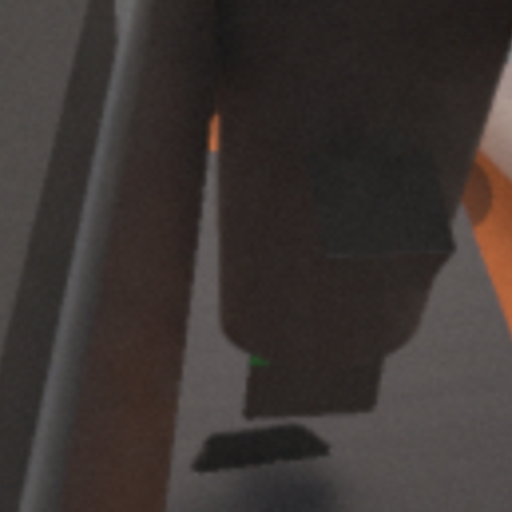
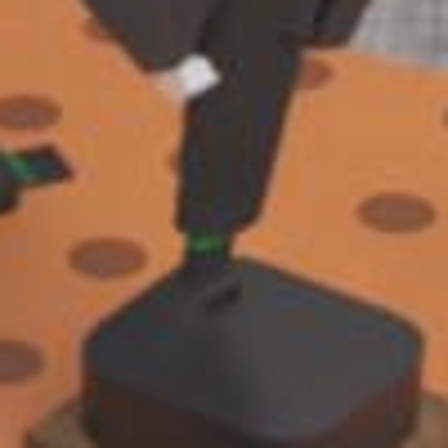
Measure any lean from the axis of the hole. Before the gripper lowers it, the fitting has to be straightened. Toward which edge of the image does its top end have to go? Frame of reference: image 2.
Left
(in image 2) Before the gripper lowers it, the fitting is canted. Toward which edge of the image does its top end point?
Right
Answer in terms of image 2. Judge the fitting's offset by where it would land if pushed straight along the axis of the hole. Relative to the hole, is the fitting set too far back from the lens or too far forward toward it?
Too far forward toward the lens, 2.1 mm.
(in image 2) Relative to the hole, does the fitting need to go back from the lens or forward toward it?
Back from the lens, 2.1 mm.
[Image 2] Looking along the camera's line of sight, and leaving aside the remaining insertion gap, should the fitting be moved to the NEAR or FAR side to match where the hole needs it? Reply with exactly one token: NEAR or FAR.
FAR
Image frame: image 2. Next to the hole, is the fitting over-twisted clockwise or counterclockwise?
clockwise
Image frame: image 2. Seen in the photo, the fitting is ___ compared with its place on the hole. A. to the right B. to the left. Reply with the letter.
B
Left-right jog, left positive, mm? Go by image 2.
-1.5 mm
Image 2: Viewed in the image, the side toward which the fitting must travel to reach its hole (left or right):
Right
